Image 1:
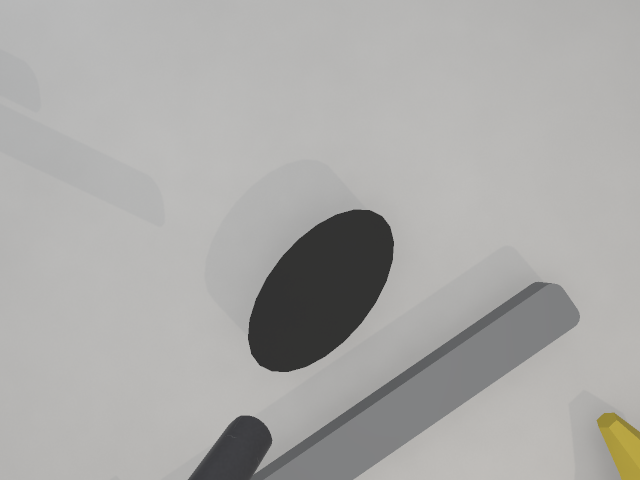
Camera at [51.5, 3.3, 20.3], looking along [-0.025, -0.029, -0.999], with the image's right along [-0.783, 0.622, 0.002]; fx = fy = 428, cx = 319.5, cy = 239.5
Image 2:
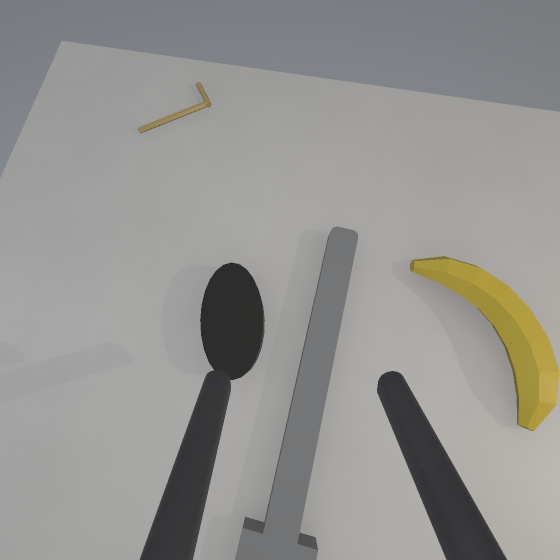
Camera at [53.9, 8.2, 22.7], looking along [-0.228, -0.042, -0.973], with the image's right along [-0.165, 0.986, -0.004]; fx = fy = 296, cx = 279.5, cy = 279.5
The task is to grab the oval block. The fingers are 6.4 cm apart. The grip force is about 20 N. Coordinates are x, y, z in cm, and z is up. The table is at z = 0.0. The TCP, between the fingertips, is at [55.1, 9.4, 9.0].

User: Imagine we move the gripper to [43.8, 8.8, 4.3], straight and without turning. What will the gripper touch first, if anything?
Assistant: Nothing

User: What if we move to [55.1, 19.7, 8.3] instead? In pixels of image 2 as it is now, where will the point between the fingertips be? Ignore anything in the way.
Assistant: [530, 421]

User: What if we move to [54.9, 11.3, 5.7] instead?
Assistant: [332, 379]
